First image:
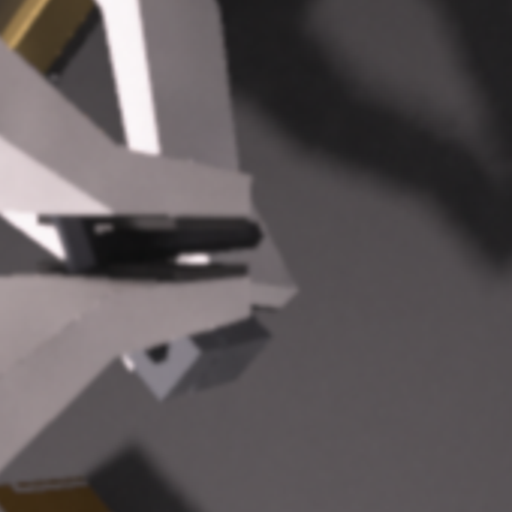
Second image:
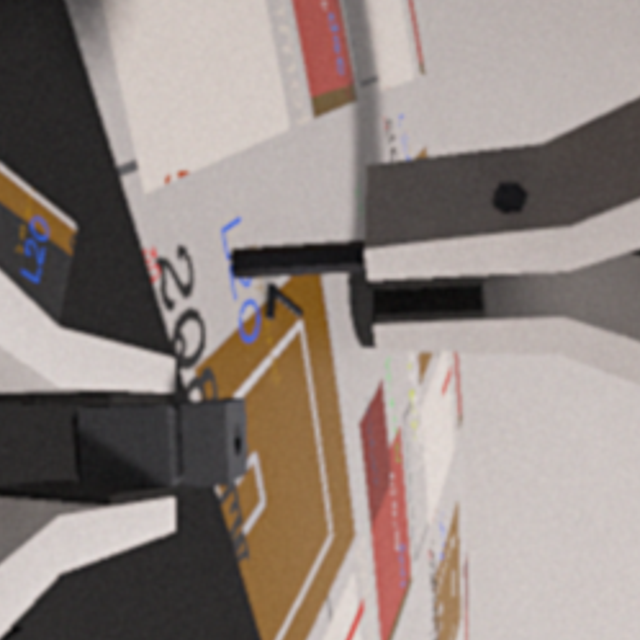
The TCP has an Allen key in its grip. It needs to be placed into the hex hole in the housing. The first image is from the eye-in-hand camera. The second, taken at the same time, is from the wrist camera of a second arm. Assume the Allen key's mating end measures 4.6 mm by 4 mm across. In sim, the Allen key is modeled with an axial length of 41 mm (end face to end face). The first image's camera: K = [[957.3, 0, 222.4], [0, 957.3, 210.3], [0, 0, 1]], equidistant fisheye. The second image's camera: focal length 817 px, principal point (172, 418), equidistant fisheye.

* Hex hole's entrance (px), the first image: (157, 349)
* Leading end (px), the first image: (251, 234)
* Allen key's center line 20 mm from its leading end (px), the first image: (175, 241)
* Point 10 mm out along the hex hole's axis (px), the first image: (116, 356)
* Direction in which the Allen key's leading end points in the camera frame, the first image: [0.52, -0.03, 0.86]
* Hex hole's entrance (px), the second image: (237, 439)
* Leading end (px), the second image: (232, 263)
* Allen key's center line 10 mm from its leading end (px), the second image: (300, 259)
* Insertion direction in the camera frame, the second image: [-0.95, 0.02, 0.31]
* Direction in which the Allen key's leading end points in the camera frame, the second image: [-0.96, 0.02, 0.27]
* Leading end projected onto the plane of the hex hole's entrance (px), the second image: (230, 263)
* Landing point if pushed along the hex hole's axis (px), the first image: (252, 234)

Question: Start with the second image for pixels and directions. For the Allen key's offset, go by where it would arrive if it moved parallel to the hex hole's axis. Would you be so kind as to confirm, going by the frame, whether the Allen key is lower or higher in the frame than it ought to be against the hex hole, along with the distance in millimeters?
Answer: Higher, 25.3 mm

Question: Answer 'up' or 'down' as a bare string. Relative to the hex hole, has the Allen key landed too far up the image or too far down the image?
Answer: up
